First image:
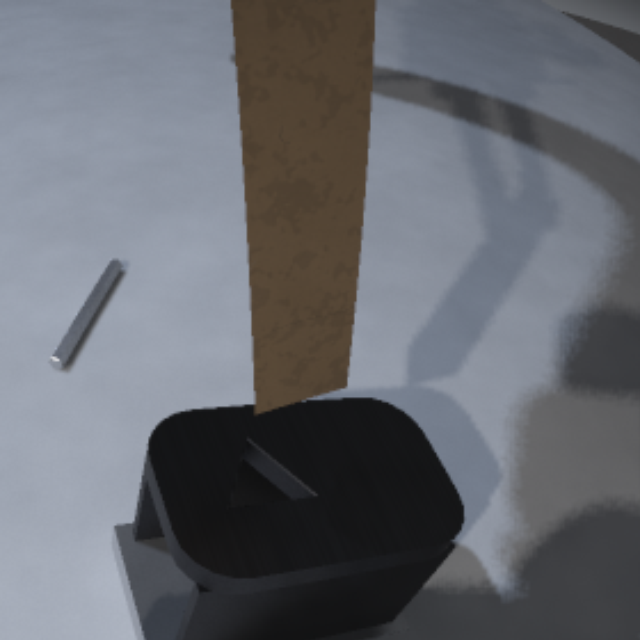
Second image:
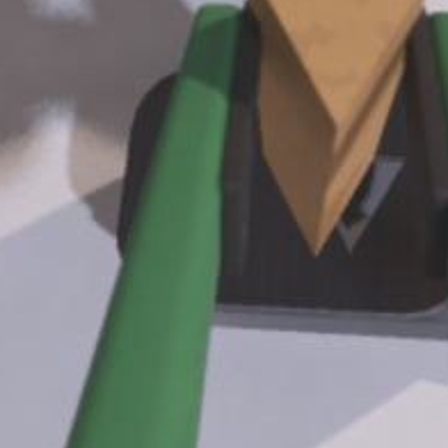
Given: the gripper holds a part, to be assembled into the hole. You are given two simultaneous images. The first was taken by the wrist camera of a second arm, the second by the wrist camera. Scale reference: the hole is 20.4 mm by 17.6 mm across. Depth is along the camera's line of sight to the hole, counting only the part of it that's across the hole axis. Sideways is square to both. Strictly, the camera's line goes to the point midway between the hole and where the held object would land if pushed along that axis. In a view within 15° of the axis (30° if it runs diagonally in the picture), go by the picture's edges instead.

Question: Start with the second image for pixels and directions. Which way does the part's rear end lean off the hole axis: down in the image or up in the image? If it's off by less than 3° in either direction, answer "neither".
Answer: neither

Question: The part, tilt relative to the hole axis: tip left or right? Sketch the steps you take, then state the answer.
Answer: Tip at (317, 189)
50 mm back along its center line: (324, 129)
If it were straight, that would be at (228, 123)
The difference has a component of 92.8 px right
At about 6.93 px/mm, that's 92.8 / 6.93 = 13.4 mm
Its rear end leans asin(13.4 / 50) = 16° that way, so its tip points left
So: Left

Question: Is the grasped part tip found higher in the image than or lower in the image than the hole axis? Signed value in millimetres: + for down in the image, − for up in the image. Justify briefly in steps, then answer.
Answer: Tip at (317, 189), hole at (354, 185)
Gap along the axis ≈ 24.9 mm
Pushed straight in, it lands at (349, 213)
Its miss has a component of 27.1 px down in the image
Scale that way ≈ 5.38 px/mm
Offset = 27.1 / 5.38 = 5.0 mm
So: +5.0

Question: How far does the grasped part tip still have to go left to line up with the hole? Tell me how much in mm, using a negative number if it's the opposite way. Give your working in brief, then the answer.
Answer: Tip at (317, 189), hole at (354, 185)
Gap along the axis ≈ 24.9 mm
Pushed straight in, it lands at (349, 213)
Its miss has a component of 5.2 px left
Scale that way ≈ 5.06 px/mm
Offset = 5.2 / 5.06 = 1.0 mm
So: -1.0
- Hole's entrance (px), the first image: (265, 479)
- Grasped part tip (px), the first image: (290, 380)
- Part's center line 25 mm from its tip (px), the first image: (291, 282)
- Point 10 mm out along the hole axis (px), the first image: (276, 449)
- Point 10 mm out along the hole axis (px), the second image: (342, 175)
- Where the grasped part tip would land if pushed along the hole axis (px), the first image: (260, 461)
